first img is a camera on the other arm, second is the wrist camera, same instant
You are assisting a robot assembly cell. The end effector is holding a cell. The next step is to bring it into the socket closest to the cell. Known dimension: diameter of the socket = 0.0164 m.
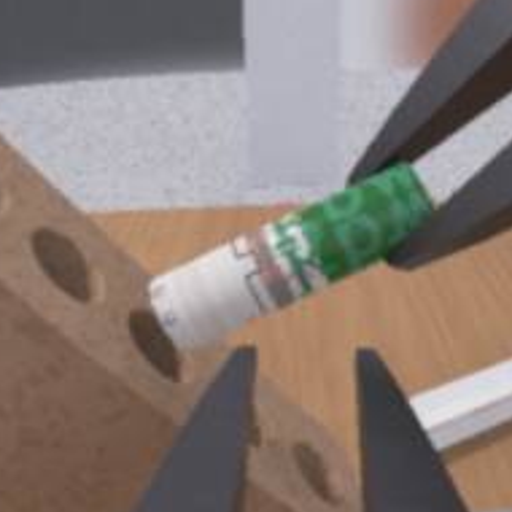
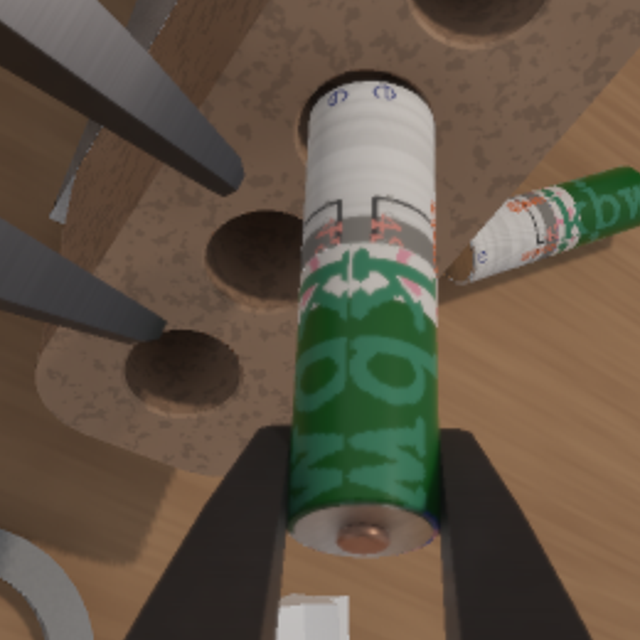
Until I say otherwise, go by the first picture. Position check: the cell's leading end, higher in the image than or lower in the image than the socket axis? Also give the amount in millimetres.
Higher, 3.0 mm
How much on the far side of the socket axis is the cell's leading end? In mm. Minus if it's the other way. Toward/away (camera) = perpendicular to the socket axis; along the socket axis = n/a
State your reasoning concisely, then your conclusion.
The first picture: tip at [167, 318], socket at [161, 345]
The second picture: tip at [371, 123], socket at [365, 133]
Let g be the gap along the axis, d the offset away from the first picture's camera, and s the offset downward in the first picture
s ≈ -3.0 mm
In the first picture it looks 3.8 mm out along the axis: 0.9 g + 0.43 d + 0.01 s = 3.8
In the second picture it looks -1.0 mm out along the axis: 0.52 g + 0.76 d + 0.38 s = -1.0
Solving: g = 6.2 mm, d = -4.1 mm
Final answer: -4.1
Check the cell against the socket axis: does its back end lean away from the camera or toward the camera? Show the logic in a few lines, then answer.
If it were straight, the cell would be seen about 66° from end-on
It's seen about 78° from end-on
Its back end leans 78 - 66 = 12° away from the camera, so its tip points toward the camera
Final answer: Away
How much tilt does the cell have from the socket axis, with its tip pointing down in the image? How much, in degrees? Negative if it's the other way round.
-14
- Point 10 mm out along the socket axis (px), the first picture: [199, 313]
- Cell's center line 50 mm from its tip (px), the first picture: [422, 198]
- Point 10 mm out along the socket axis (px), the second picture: [372, 178]
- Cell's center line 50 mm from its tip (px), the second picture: [363, 532]
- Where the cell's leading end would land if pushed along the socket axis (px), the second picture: [367, 96]
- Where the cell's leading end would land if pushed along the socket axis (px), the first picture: [143, 338]
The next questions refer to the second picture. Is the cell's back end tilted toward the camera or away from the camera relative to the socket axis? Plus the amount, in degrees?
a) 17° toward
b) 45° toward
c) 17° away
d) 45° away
c
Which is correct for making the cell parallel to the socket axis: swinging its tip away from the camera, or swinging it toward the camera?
Away
